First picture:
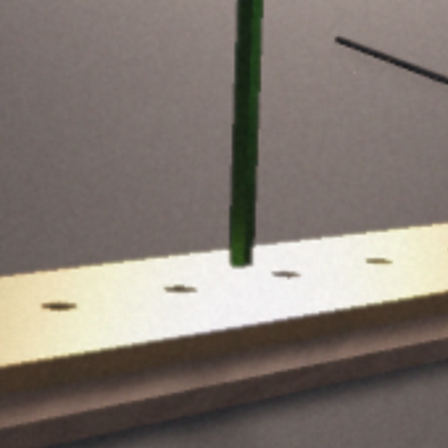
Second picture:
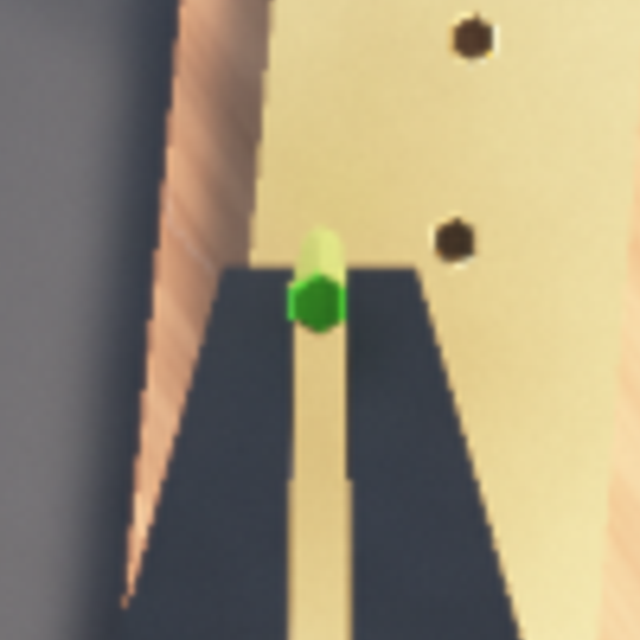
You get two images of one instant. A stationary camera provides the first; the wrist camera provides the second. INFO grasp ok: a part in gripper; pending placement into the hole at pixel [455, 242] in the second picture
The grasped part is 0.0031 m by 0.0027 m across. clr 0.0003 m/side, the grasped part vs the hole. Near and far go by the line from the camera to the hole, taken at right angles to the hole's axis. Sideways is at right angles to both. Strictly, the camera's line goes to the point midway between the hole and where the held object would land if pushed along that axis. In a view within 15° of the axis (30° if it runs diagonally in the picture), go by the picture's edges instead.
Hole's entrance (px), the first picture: [180, 289]
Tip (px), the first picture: [240, 265]
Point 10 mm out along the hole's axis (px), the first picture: [188, 213]
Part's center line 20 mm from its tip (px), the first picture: [246, 109]
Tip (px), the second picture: [321, 247]
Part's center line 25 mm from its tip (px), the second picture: [320, 269]
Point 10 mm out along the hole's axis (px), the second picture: [464, 261]
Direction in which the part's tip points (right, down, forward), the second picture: [0.00, 0.14, 0.99]
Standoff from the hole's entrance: 6 mm
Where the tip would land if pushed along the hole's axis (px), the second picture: [321, 236]
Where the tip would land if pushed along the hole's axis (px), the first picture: [236, 309]

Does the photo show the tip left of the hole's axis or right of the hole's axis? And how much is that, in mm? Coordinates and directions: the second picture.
10 mm left

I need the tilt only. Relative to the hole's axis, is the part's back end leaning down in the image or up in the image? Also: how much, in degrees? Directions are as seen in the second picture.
5.2° up

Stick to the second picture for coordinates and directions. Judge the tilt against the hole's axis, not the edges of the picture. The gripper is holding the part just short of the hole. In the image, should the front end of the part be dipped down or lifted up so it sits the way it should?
up

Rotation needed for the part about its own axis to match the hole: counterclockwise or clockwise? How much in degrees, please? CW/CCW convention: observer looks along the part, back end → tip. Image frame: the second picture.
Unclear from this view: probably between 18.0° clockwise and 16.0° counterclockwise. I'd look again from closer, or from another side.

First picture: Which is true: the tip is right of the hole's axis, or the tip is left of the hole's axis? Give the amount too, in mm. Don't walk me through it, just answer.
7 mm right

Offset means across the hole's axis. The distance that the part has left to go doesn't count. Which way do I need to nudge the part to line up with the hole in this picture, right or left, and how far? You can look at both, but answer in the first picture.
Left, 7 mm

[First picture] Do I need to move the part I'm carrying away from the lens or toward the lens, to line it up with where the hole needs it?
I need to move it away from the lens.

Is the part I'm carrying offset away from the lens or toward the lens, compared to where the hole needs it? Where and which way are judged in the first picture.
It's offset toward the lens.

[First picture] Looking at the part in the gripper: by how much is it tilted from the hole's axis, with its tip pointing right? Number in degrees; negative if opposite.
3.8

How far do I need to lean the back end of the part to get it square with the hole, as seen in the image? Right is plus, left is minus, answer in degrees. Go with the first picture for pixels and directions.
3.8°
